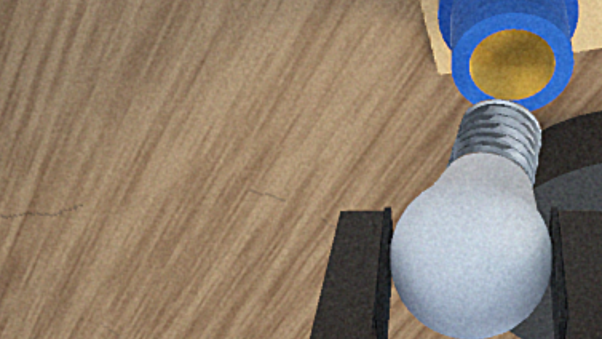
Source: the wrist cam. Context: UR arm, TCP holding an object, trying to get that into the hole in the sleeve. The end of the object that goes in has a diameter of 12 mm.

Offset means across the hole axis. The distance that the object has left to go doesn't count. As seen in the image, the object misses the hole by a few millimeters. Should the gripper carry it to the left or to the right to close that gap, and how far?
To the right, 2.3 mm

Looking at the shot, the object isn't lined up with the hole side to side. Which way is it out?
Left

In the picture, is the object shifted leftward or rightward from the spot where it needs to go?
It's shifted leftward.

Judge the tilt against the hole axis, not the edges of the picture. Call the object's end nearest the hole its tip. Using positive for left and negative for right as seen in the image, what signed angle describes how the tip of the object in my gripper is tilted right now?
-11°

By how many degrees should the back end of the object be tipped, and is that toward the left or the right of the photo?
11°, toward the right.
